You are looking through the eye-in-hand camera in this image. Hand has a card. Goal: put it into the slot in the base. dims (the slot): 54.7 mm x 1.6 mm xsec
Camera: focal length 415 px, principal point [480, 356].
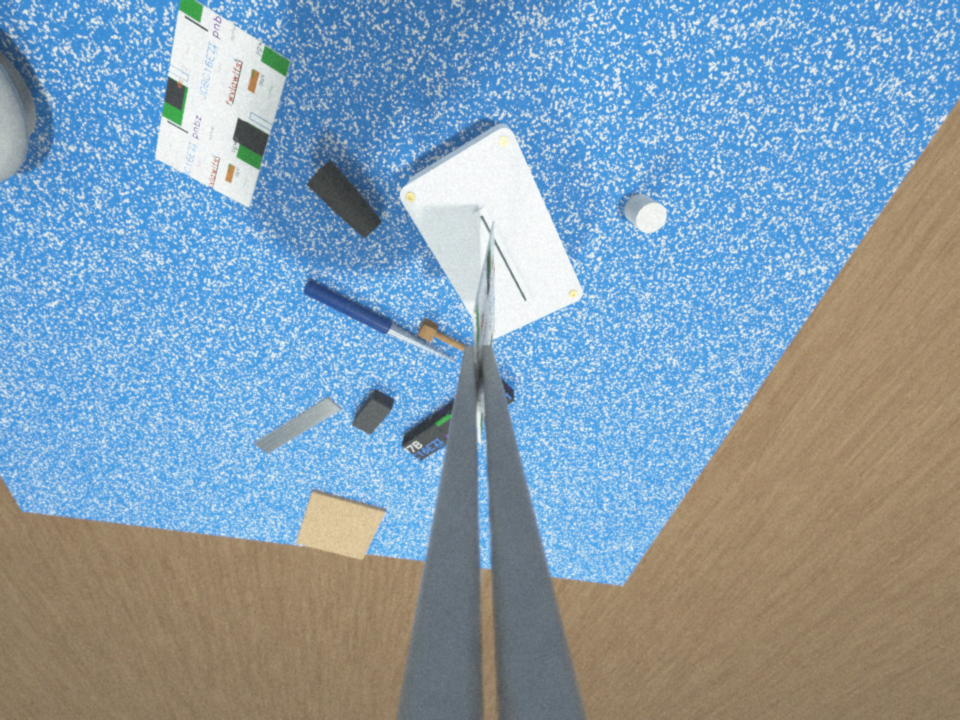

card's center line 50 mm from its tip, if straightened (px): [496, 322]
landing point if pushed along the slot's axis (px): [493, 258]
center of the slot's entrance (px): [504, 260]
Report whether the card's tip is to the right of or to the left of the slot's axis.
left
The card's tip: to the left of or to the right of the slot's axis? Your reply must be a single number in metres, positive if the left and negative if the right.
+0.0063
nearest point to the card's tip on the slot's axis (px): [506, 278]
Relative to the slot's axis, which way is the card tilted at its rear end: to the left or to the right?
left
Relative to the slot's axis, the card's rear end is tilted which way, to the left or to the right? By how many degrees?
left, 5°
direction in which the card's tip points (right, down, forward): [0.09, -0.57, 0.81]
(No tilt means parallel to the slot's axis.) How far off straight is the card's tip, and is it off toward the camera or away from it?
3°, toward the camera
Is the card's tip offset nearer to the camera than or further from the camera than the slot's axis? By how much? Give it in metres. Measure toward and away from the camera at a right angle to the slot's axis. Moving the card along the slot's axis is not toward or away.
nearer, 0.0021 m
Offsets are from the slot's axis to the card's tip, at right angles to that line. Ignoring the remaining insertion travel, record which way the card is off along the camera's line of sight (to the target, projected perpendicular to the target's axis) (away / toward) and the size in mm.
Toward, 2.1 mm
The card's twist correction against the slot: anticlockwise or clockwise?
The twist correction is anticlockwise.
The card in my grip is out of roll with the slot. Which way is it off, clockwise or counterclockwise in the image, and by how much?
Clockwise, by 27°.
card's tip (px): [493, 275]
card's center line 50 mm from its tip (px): [485, 328]
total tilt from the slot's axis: 6°
